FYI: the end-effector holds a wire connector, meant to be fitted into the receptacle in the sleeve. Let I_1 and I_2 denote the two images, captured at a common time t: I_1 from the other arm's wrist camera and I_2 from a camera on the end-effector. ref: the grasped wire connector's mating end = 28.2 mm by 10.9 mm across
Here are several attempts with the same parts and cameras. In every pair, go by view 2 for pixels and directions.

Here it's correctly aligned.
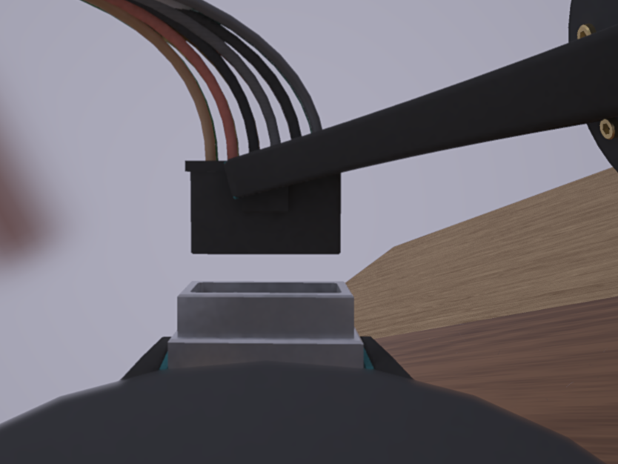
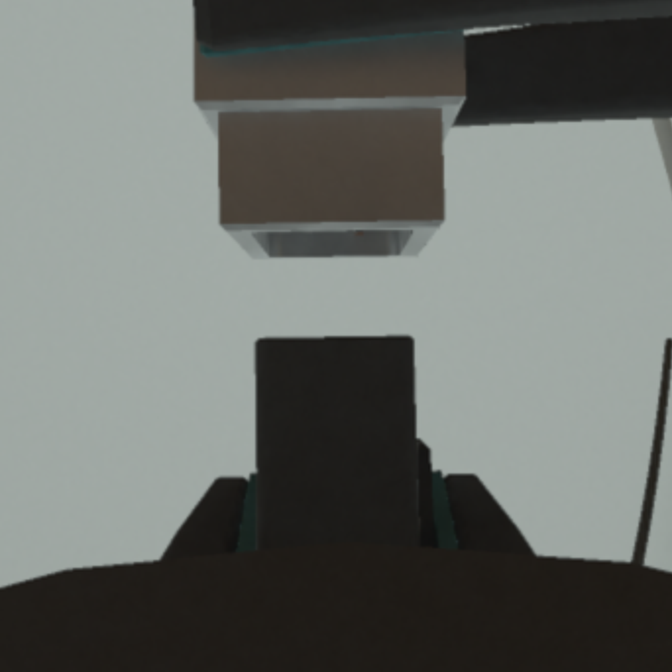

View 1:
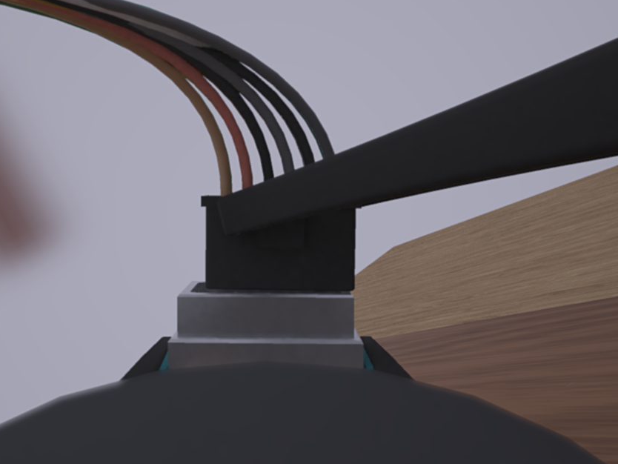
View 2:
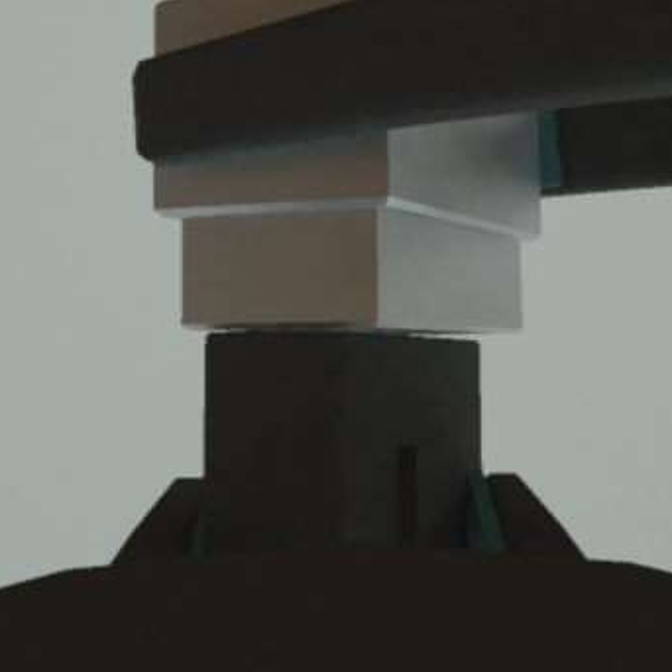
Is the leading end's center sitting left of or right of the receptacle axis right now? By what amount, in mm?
Left, 1.1 mm
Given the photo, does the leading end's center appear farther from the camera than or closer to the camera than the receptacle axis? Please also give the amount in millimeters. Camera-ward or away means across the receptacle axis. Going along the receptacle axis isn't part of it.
Closer, 2.3 mm
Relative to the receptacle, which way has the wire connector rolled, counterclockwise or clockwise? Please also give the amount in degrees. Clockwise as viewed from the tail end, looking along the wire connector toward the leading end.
Counterclockwise, 1°
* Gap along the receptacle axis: 0.4 mm

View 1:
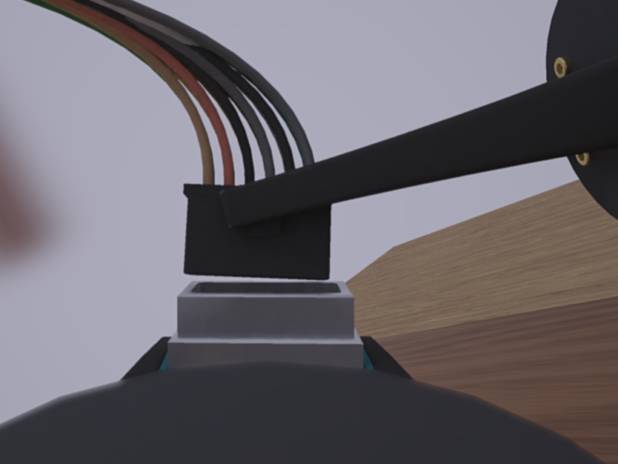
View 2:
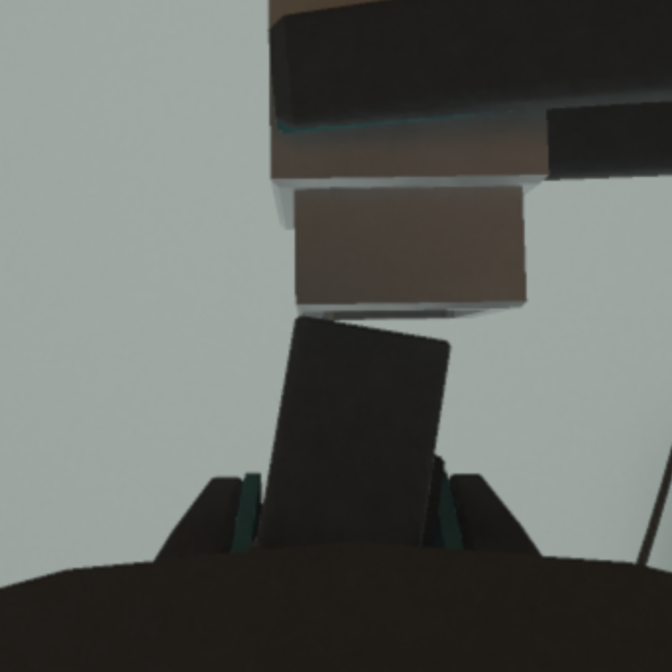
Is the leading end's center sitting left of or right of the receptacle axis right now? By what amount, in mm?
Left, 2.1 mm
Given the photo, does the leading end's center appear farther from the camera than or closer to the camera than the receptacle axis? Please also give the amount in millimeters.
Farther, 1.9 mm
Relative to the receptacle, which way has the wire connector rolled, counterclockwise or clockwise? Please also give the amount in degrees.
Counterclockwise, 1°
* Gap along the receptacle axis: 1.6 mm

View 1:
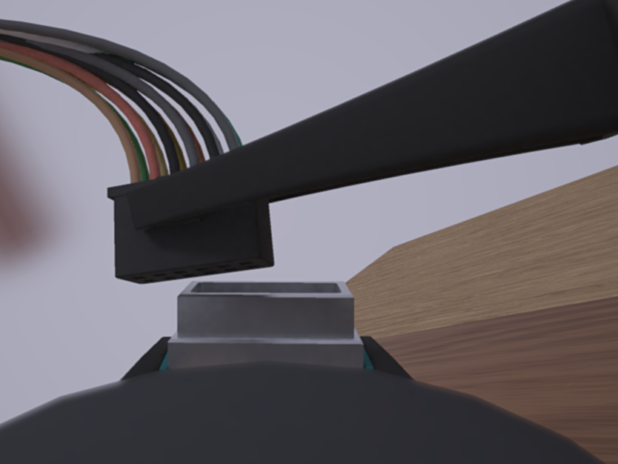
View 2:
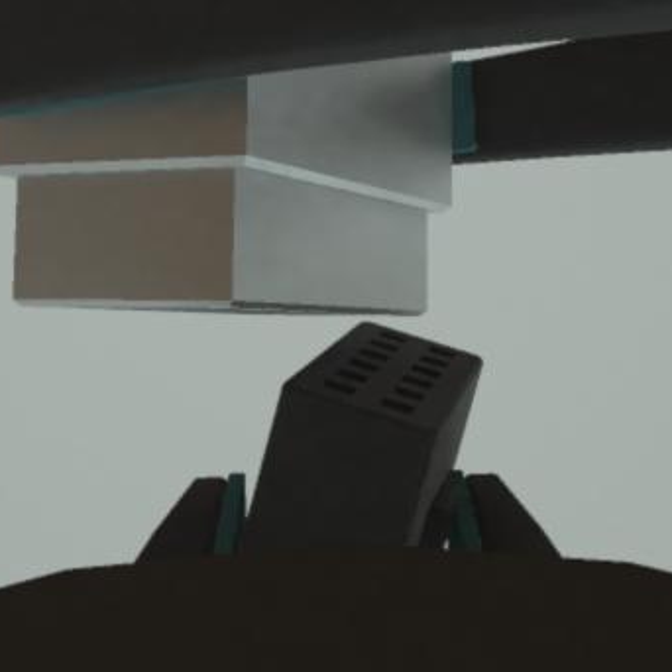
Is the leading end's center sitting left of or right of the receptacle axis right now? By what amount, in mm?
Right, 10.9 mm
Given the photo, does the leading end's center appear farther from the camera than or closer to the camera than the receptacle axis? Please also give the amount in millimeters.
Farther, 9.3 mm
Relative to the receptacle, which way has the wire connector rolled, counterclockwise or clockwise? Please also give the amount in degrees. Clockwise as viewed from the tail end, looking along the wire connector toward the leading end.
Clockwise, 13°
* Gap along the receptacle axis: 3.9 mm

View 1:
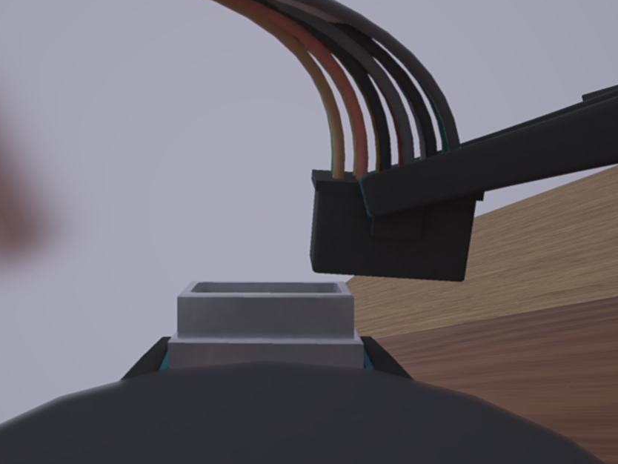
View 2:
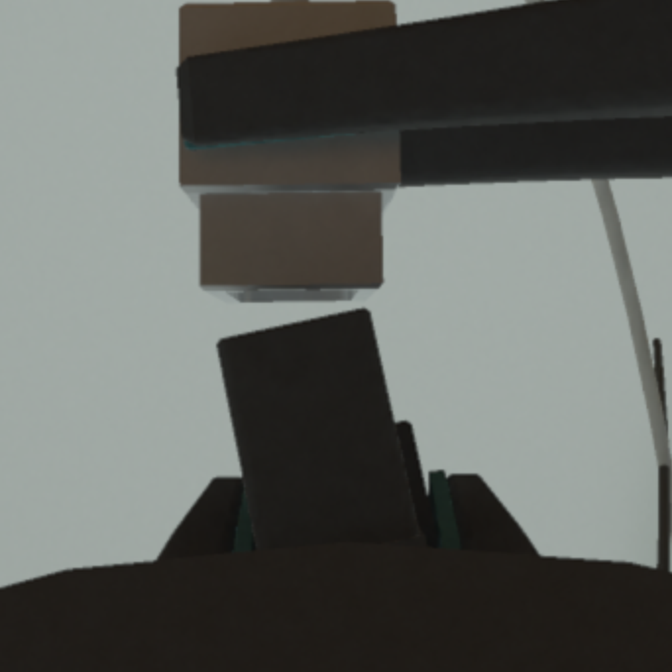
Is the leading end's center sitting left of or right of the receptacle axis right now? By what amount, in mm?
Right, 0.4 mm
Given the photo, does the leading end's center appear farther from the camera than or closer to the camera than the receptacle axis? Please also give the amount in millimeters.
Closer, 22.7 mm
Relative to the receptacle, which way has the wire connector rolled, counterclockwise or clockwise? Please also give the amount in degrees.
Counterclockwise, 1°
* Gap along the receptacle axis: 4.0 mm

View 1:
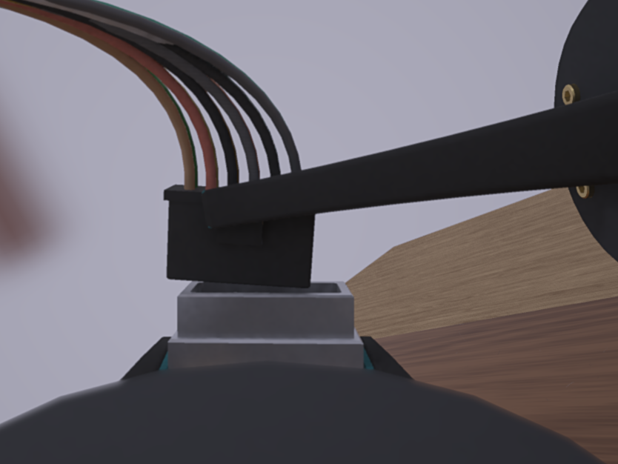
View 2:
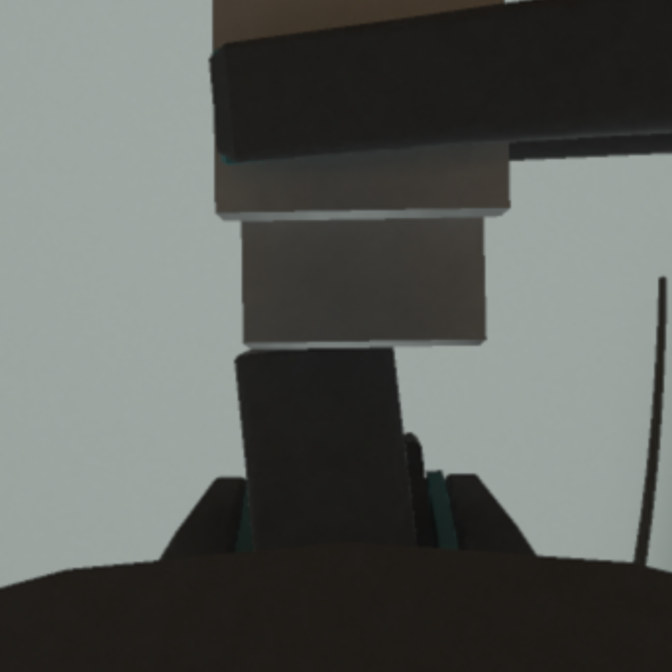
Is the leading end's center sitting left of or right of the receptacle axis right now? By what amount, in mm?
Left, 3.3 mm
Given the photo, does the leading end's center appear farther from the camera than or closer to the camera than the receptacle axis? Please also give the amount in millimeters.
Farther, 5.5 mm
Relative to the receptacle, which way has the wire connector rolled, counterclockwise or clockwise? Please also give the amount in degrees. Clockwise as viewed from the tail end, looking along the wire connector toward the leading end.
0°
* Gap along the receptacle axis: 1.4 mm
